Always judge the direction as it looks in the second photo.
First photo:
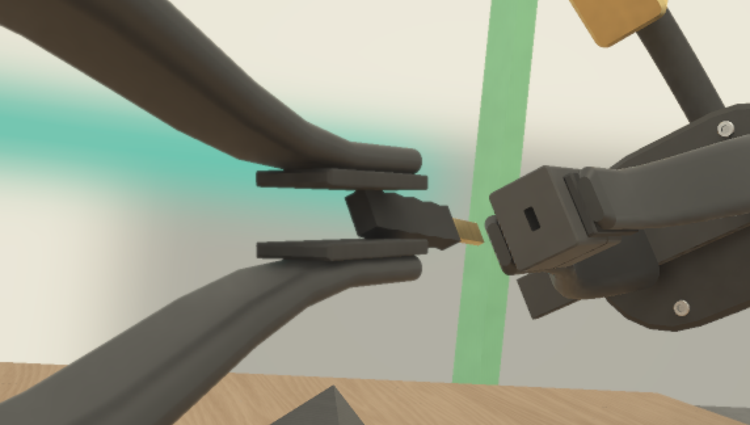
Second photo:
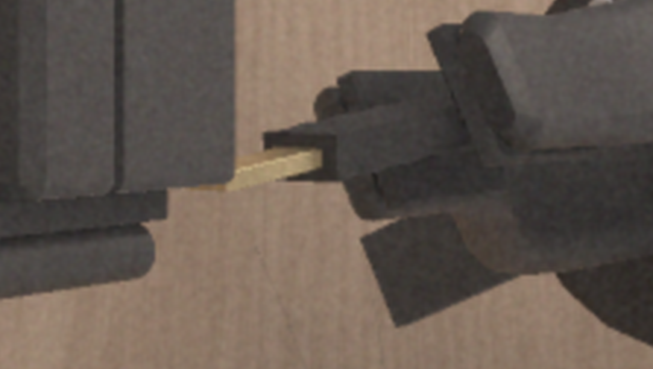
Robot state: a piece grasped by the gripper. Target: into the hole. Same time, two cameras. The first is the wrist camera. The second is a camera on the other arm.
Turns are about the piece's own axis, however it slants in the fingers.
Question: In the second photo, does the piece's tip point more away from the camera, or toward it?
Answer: toward

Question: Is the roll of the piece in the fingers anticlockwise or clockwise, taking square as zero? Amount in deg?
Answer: clockwise, 25°

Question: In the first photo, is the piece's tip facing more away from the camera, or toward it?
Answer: away

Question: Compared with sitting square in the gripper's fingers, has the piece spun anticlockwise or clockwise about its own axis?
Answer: clockwise
